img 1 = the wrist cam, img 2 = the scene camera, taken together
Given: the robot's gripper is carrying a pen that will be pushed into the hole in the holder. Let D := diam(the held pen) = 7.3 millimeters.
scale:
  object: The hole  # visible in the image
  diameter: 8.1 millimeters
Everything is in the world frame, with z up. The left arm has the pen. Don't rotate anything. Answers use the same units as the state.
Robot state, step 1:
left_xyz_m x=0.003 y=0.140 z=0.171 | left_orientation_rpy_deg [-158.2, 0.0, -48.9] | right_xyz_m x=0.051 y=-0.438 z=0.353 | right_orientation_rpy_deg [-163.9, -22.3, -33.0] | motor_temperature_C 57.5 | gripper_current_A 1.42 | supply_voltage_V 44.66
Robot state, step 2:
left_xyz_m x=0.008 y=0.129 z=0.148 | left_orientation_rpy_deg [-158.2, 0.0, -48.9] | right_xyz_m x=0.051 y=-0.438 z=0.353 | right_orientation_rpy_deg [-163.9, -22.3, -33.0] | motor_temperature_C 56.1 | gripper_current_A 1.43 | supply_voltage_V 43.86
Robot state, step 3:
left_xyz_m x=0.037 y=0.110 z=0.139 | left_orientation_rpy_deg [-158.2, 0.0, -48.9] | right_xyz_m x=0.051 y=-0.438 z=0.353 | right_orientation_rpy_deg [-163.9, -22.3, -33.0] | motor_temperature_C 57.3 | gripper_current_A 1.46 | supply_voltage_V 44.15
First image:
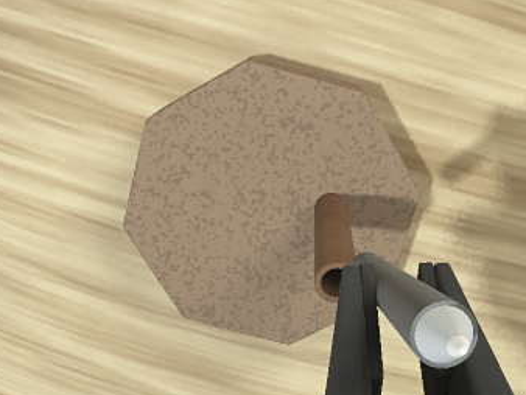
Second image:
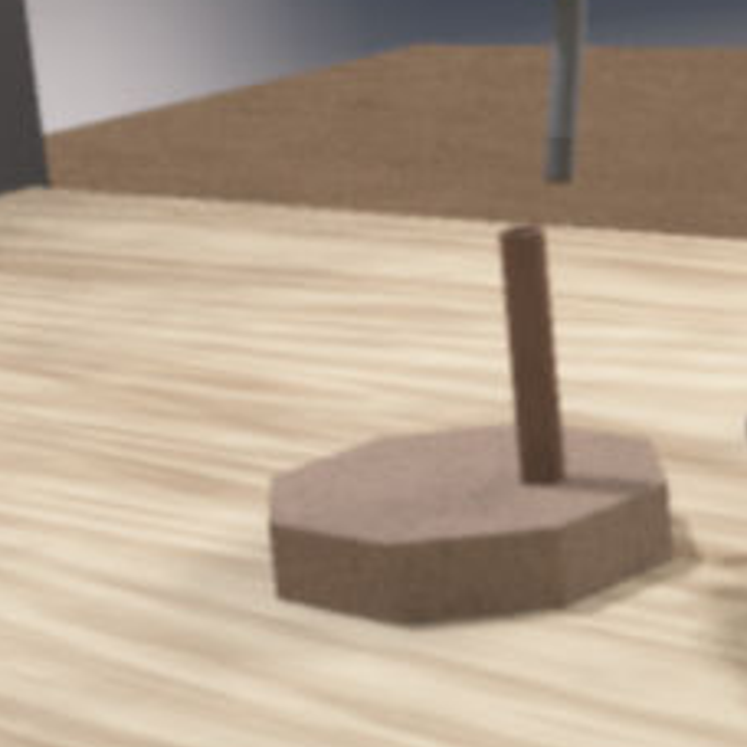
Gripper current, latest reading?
1.46 A
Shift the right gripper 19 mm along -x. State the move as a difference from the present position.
x=-0.019 y=0.000 z=0.000
